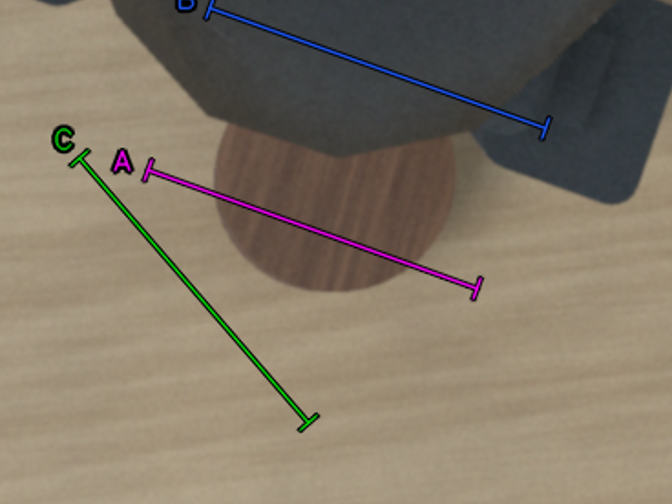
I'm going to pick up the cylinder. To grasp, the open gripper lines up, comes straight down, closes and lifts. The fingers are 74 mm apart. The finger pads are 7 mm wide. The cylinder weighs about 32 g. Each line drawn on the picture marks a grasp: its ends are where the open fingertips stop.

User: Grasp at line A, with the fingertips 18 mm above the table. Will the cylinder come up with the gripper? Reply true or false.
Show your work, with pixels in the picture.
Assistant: Open fingertips: (148, 170) and (476, 288)
Way in: clear.
The fingers overlap it by 10 mm from their tips.
Width at the pads: 46 mm
Once gripped, the pads press on it about 20° from head-on.
Weight: about 32 g
Center of mass: (330, 176), 12 mm horizontally from the middle of where it's gripped
The pads can hold that.
Answer: true
